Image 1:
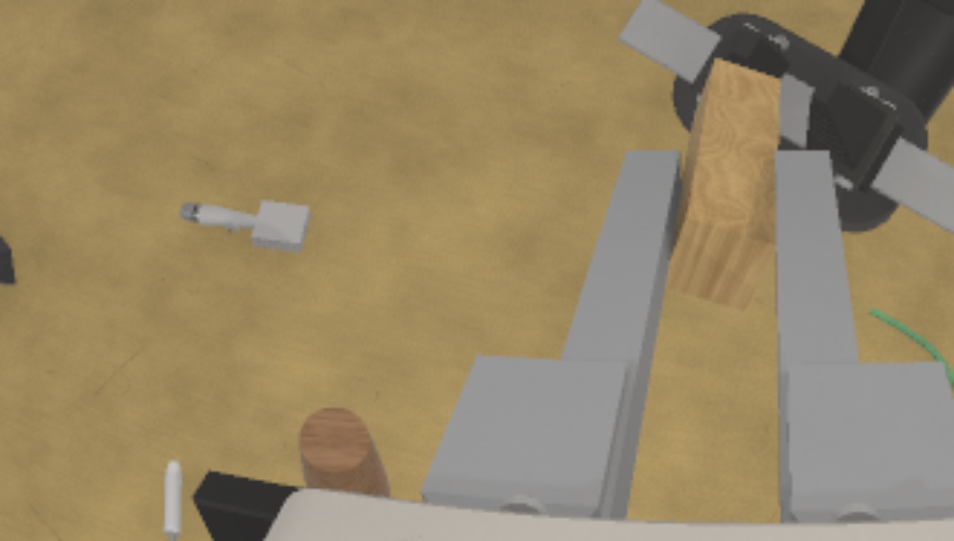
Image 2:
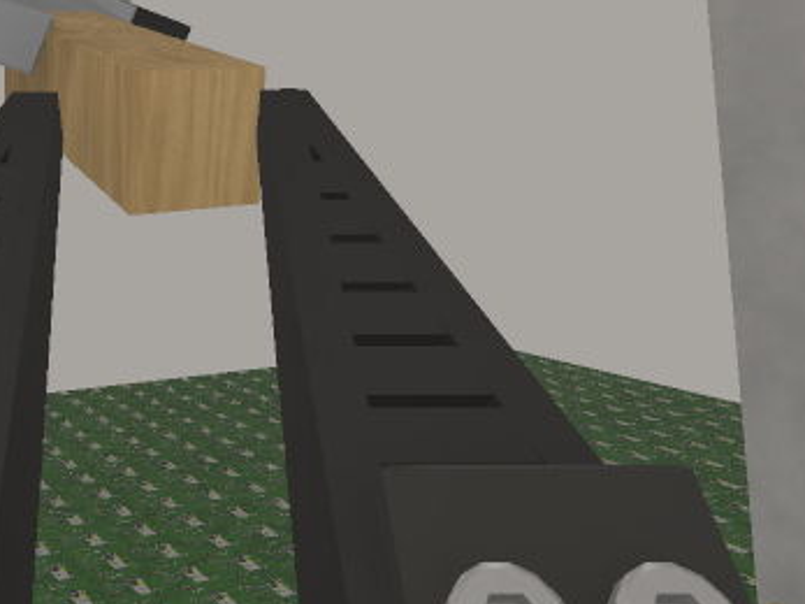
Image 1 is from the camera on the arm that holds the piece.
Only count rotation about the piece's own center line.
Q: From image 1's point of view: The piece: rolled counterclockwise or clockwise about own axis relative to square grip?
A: Clockwise
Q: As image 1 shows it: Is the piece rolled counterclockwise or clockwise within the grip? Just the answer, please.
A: Clockwise
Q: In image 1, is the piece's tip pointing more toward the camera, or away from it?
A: Away
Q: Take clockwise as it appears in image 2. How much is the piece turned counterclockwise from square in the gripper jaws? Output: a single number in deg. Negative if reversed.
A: +19.8
